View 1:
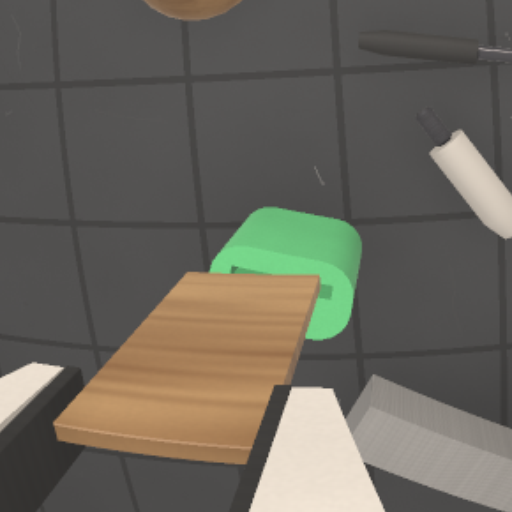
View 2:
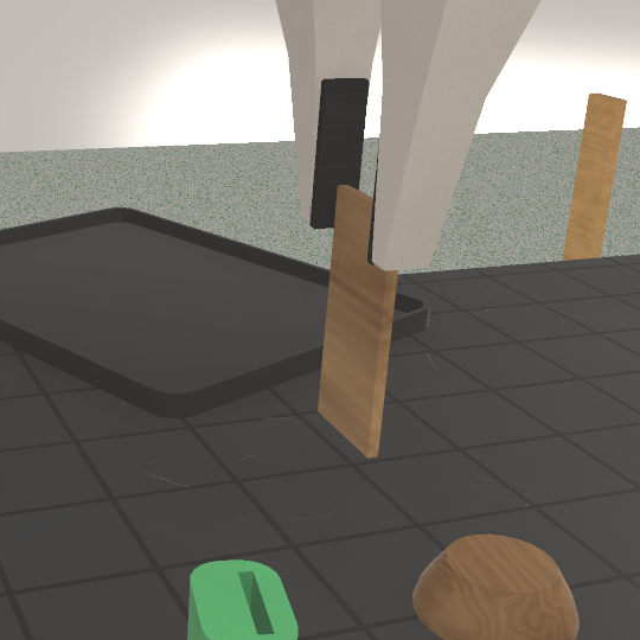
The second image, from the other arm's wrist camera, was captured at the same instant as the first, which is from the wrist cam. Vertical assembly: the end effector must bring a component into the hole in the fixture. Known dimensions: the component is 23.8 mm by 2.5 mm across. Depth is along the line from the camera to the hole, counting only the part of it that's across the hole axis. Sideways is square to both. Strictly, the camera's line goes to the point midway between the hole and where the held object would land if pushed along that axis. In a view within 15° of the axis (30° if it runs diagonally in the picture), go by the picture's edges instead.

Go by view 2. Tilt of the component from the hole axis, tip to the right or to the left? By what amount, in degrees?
0°
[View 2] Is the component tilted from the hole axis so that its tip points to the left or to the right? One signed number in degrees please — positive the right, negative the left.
0
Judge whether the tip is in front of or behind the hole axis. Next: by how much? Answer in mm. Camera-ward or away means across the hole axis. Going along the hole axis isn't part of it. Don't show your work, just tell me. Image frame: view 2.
4 mm behind
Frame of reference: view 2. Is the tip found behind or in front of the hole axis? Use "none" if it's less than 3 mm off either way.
behind
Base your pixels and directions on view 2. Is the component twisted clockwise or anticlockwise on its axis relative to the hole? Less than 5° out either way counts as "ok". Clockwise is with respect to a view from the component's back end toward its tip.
anticlockwise
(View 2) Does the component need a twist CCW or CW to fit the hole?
It needs a 12° twist CW.
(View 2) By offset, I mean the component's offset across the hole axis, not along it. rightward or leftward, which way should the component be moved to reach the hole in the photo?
leftward
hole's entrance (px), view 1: (280, 283)
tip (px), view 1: (253, 280)
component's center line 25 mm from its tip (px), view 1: (216, 341)
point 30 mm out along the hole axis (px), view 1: (255, 336)
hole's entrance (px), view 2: (255, 601)
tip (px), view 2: (346, 433)
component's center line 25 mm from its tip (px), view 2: (357, 325)
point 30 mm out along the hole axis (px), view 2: (263, 484)
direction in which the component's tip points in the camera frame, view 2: [-0.04, 0.94, 0.35]
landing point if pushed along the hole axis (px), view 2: (330, 599)
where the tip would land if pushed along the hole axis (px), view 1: (290, 216)
